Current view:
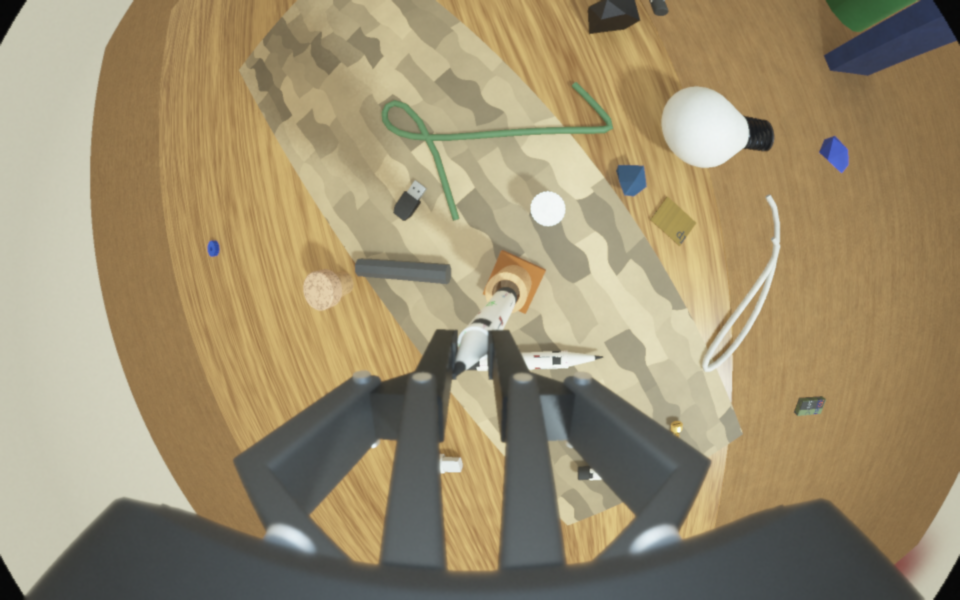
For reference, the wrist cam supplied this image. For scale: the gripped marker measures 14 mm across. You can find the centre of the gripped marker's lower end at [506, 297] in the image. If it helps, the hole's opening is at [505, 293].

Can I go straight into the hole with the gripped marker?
Yes. It's lined up and straight, so push it straight in.
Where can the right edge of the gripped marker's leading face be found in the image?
[515, 297]
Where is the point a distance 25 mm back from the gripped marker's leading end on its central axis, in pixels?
[500, 306]
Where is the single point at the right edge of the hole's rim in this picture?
[520, 294]
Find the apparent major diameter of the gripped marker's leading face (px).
19
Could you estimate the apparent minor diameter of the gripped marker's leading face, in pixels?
18
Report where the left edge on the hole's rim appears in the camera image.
[492, 292]
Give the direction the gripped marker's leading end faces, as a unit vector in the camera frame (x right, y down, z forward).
[0.21, -0.22, 0.95]
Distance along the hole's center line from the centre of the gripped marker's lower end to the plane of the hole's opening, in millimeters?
Can't tell exactly from nearly end-on: probably 0 to 13 mm. A side view would settle it.
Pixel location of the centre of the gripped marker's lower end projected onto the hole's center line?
[504, 295]
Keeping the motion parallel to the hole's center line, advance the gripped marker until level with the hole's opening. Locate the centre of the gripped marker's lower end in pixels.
[507, 295]
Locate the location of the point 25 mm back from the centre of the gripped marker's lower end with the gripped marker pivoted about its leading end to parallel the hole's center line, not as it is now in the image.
[500, 306]
